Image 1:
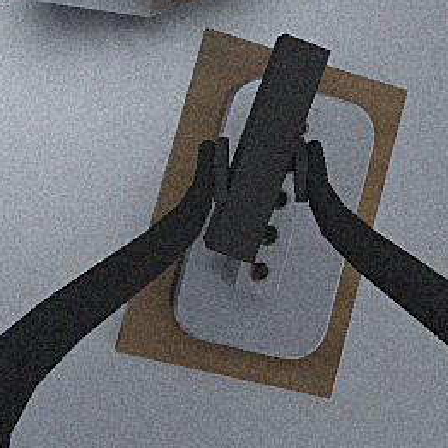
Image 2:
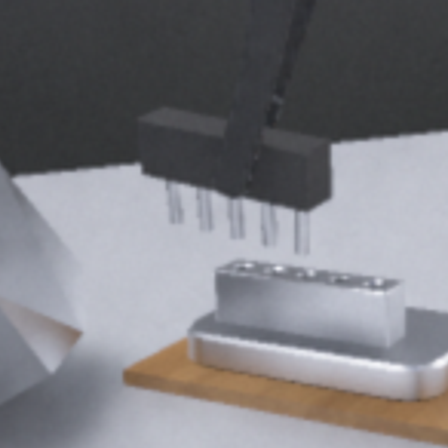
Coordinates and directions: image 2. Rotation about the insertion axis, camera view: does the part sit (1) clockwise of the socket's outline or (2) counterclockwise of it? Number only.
1
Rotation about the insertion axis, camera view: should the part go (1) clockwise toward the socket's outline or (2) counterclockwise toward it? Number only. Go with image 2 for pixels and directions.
2
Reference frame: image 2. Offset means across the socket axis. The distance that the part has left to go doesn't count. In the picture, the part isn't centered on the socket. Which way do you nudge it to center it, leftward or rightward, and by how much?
Rightward, 14 mm
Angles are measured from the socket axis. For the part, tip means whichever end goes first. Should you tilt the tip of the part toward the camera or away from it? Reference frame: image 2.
toward
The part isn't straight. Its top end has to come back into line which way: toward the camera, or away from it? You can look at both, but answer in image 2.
away
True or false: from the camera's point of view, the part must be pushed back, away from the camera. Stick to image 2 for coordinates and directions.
True
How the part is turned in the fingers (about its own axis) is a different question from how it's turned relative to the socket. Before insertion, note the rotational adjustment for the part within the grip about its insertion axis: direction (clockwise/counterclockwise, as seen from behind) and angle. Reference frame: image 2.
Counterclockwise, 20°
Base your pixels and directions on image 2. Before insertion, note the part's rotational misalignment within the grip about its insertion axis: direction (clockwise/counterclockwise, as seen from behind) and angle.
Clockwise, 20°
